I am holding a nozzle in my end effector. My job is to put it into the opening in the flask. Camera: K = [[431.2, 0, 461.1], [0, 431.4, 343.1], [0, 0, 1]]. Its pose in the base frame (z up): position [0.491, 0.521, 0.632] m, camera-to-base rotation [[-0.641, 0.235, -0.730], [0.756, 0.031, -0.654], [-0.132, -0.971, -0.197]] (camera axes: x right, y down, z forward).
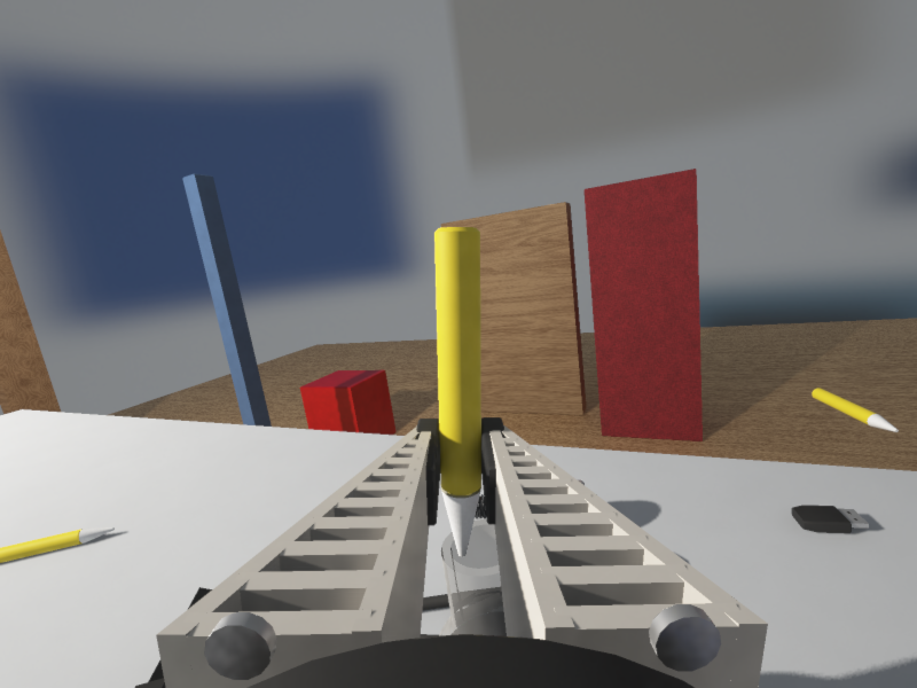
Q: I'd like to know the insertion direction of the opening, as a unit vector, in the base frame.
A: [0.00, 0.00, -1.00]

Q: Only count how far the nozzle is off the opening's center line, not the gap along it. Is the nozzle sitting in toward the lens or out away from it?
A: in

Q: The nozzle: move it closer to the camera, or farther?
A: Farther

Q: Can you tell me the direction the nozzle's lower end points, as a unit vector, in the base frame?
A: [0.07, -0.09, -0.99]

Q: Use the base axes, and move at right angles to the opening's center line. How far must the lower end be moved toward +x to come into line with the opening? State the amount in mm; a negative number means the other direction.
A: -6.3

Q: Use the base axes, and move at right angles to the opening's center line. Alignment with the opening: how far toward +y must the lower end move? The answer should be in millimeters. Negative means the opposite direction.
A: 2.6

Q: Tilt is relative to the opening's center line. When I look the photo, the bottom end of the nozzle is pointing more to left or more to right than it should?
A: left

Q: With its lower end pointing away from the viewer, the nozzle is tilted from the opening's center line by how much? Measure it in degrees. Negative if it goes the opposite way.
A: 0.6

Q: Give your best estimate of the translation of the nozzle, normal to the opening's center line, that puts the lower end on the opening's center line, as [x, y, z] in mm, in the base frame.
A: [-6.3, 2.6, 0.0]

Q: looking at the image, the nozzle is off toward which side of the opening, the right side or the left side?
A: the left side

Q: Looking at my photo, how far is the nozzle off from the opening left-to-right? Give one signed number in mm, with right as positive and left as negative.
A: -6.3 mm
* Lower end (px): [462, 554]
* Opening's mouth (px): [483, 544]
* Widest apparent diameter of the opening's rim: 65 px
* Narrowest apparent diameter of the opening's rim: 43 px
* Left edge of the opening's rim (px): [450, 550]
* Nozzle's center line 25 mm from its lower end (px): [461, 472]
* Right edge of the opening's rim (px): [515, 539]
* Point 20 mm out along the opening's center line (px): [474, 482]
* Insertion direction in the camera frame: [0.13, 0.97, 0.20]
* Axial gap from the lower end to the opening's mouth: 0.3 mm
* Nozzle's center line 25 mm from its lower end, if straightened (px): [450, 473]
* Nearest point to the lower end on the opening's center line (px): [482, 544]
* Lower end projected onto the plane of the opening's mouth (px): [462, 554]
